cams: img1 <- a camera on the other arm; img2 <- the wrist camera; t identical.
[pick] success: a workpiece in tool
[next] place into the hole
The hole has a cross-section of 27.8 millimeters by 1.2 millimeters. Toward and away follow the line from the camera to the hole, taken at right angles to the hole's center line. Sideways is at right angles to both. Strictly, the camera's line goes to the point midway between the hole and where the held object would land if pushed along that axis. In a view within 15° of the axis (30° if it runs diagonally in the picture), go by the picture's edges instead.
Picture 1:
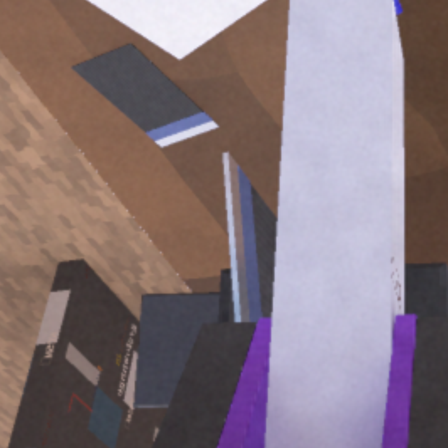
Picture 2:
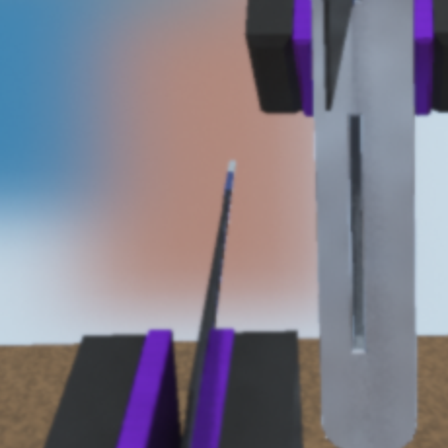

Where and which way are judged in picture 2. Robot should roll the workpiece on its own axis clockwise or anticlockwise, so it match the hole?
anticlockwise
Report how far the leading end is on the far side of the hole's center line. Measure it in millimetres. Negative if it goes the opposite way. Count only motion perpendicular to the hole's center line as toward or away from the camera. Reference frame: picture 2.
5.4
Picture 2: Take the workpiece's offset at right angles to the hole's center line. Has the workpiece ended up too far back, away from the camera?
Yes
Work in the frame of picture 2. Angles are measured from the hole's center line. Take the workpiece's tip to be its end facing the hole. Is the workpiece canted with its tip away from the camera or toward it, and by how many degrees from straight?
Tip away from the camera, 2°
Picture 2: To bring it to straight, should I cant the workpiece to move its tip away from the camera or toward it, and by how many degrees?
Tip toward the camera, 2°
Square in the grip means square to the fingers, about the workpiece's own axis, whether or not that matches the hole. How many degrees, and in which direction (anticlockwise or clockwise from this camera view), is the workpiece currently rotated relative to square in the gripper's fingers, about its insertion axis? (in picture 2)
9°, clockwise
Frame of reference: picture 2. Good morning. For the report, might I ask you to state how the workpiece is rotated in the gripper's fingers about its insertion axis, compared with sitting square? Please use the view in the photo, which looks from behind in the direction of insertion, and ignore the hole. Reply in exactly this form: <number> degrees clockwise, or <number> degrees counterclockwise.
9 degrees clockwise
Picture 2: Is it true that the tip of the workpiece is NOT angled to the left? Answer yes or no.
no
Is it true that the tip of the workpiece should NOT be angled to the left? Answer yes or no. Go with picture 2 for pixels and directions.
yes
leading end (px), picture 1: [233, 254]
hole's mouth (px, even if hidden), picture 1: [344, 245]
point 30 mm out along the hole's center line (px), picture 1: [371, 312]
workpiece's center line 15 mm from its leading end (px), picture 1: [266, 289]
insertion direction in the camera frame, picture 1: [-0.05, -0.46, -0.88]
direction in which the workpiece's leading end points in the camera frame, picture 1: [-0.13, -0.47, -0.87]
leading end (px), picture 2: [217, 283]
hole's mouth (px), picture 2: [356, 235]
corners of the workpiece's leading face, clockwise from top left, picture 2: [229, 164], [235, 165], [207, 397], [200, 396]
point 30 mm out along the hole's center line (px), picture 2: [345, 356]
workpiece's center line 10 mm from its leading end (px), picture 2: [211, 321]
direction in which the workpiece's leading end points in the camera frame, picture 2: [-0.01, -0.17, 0.99]
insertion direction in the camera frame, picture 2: [0.07, -0.18, 0.98]
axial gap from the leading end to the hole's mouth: 8.7 mm
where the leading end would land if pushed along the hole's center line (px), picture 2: [228, 252]
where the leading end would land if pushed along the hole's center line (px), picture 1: [216, 231]
